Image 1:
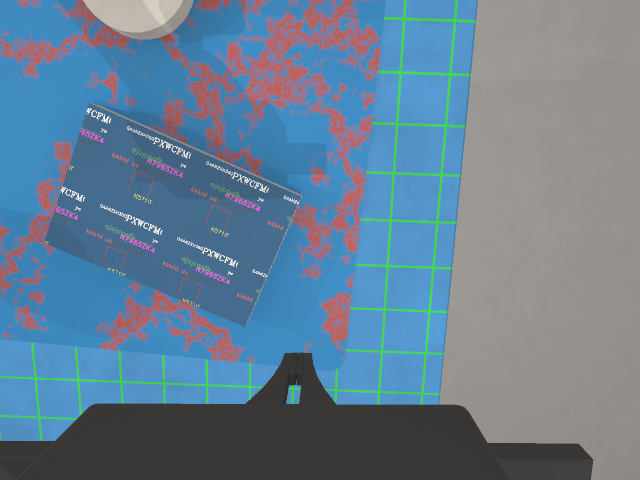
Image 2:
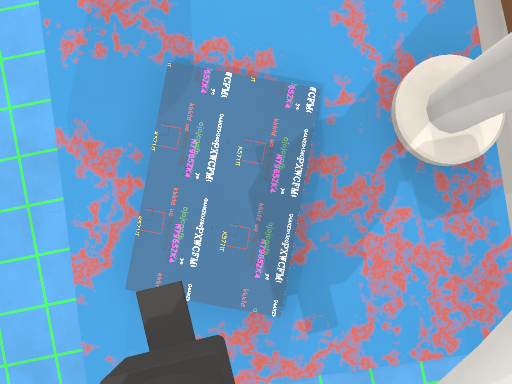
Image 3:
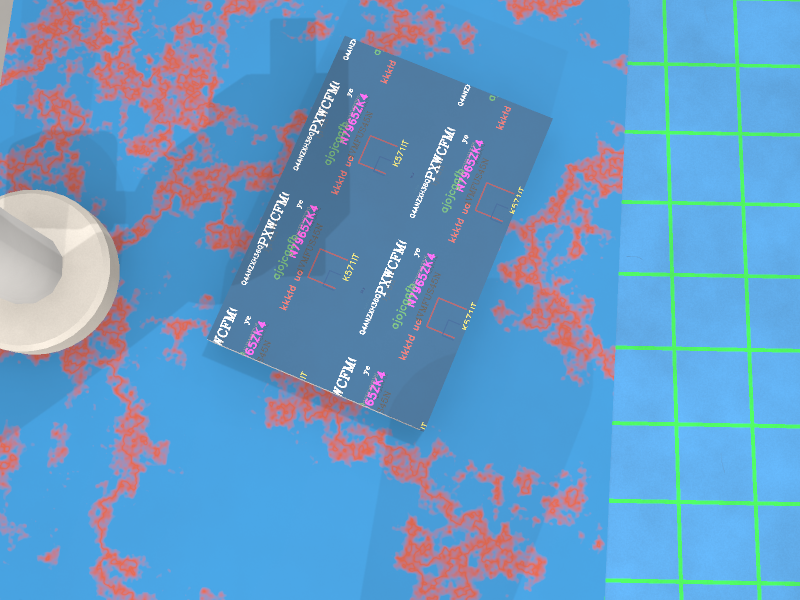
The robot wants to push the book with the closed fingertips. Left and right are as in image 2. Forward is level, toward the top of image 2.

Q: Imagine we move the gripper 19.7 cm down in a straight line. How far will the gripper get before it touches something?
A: All the way
